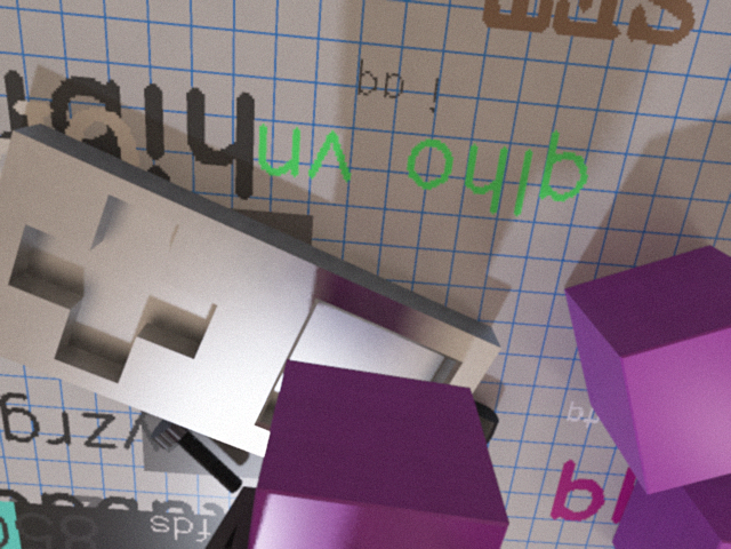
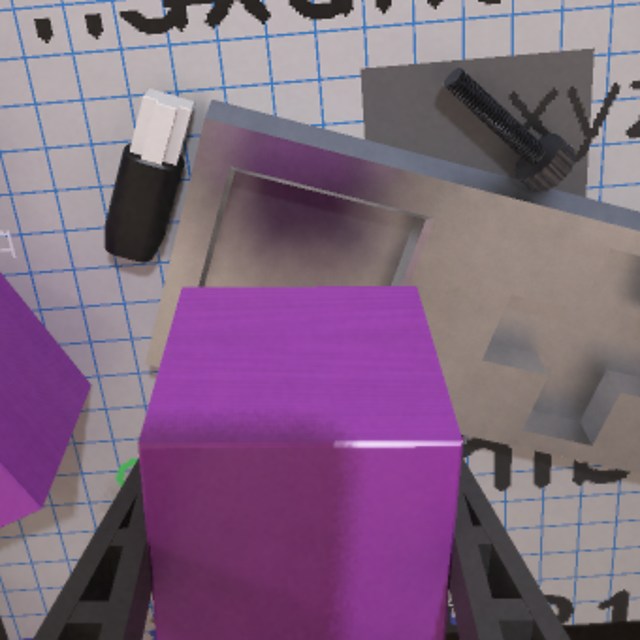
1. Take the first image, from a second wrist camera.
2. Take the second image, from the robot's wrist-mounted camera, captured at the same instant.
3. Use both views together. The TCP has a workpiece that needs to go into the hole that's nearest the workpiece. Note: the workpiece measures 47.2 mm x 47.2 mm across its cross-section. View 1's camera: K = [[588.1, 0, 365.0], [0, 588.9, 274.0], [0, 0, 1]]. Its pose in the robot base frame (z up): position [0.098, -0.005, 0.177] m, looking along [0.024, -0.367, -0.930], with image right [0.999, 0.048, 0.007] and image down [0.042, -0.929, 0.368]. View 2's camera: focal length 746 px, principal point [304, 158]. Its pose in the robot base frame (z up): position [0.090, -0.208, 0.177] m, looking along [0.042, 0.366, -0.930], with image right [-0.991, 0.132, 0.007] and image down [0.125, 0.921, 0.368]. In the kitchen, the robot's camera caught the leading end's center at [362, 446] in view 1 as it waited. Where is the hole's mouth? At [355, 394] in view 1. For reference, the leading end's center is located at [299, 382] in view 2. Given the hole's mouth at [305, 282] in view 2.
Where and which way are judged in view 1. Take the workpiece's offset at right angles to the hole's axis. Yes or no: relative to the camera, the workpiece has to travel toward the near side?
No
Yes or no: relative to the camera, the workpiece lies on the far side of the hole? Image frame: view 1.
No
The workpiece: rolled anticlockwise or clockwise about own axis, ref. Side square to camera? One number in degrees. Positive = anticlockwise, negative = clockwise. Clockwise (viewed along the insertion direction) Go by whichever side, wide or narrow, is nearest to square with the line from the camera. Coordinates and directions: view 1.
-9.9
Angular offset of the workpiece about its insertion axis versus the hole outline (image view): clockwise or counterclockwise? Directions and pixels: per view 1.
counterclockwise
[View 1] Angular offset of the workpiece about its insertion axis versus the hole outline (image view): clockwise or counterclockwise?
counterclockwise
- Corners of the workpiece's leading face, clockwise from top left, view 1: [288, 359], [467, 387], [428, 522], [267, 500]
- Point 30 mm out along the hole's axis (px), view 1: [354, 455]
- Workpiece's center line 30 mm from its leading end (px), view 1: [362, 535]
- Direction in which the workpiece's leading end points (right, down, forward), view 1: [0.00, -0.39, 0.92]
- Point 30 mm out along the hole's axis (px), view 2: [306, 355]
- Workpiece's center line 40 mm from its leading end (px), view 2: [300, 538]
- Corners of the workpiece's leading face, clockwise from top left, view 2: [185, 288], [413, 287], [403, 468], [196, 469]
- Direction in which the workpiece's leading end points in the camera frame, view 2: [-0.01, -0.35, 0.94]
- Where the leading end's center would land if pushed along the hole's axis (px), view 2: [299, 299]
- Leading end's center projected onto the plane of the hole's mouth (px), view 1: [362, 381]
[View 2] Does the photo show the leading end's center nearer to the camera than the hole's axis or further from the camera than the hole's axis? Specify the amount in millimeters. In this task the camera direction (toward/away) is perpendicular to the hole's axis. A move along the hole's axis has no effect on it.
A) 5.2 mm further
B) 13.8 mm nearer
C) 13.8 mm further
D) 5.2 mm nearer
A
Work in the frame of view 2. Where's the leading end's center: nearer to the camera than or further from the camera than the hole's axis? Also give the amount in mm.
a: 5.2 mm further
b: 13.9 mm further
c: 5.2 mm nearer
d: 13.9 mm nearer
a
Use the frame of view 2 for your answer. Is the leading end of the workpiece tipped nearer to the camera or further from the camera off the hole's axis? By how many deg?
Further, 1.3°
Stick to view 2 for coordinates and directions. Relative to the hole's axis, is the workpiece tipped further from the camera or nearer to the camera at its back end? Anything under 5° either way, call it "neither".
neither
